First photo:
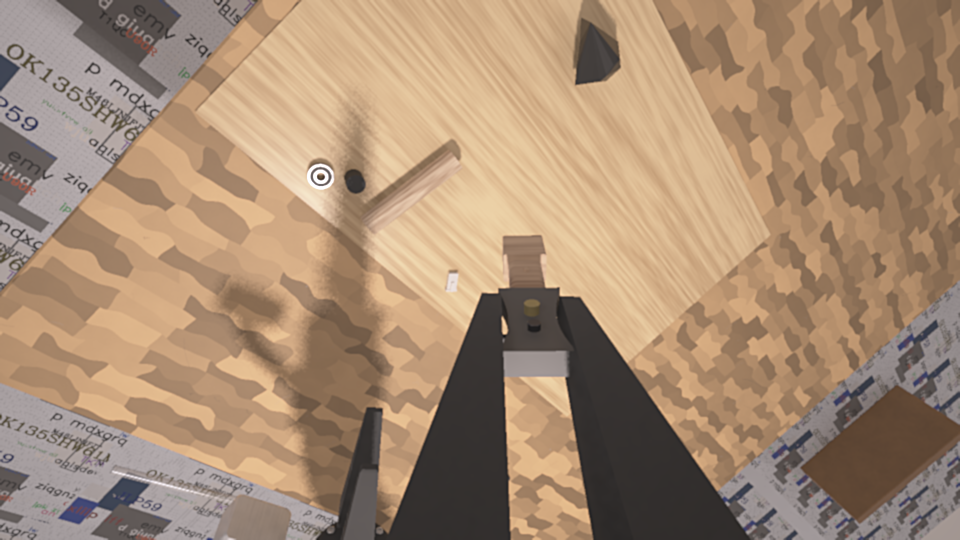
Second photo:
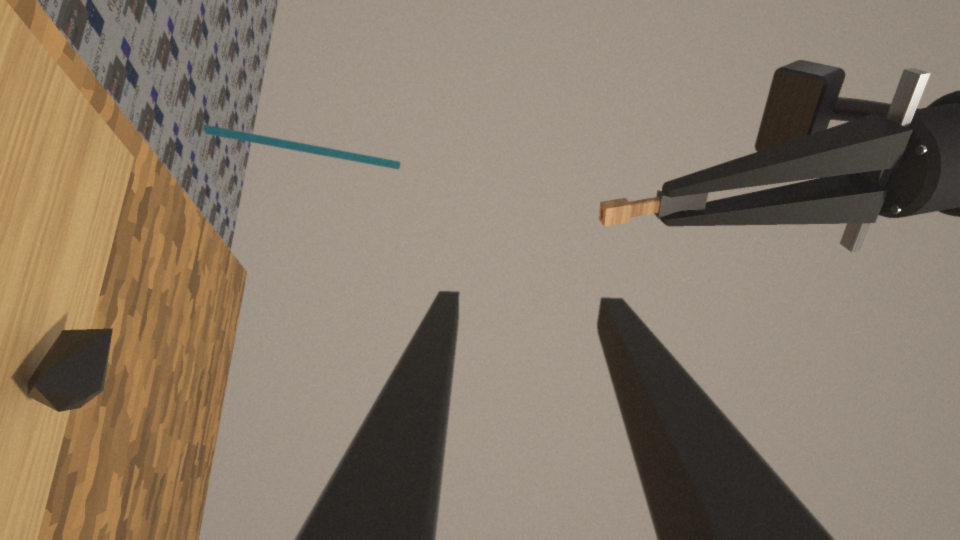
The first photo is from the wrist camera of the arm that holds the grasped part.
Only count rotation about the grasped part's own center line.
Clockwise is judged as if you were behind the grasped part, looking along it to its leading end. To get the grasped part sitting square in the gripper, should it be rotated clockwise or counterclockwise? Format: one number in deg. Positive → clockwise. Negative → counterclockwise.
3
